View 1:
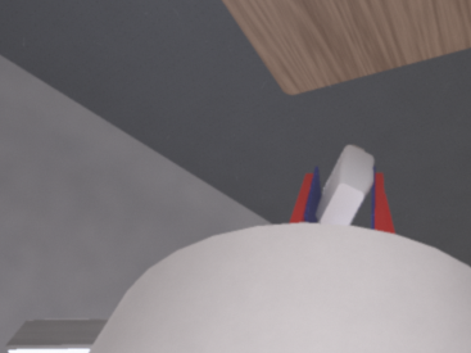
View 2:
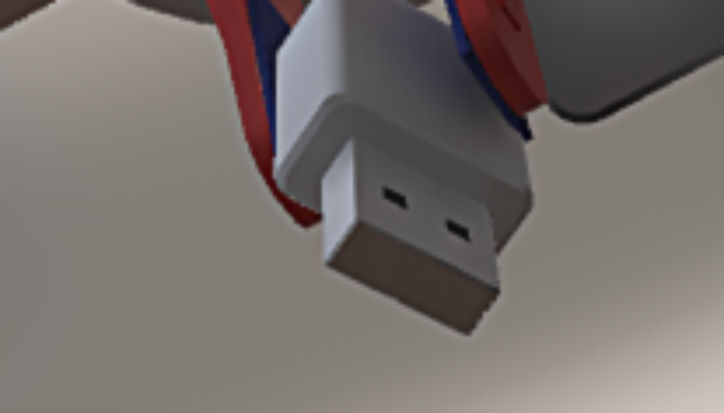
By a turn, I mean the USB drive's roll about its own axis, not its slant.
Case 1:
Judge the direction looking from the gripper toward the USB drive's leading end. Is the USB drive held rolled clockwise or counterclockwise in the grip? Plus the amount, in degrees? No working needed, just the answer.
Clockwise, 28 degrees

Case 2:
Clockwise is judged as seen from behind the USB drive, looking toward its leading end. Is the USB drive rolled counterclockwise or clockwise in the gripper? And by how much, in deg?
Clockwise, 28 degrees

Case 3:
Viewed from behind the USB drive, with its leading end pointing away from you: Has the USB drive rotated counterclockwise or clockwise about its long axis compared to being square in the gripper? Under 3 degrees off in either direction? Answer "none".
Clockwise
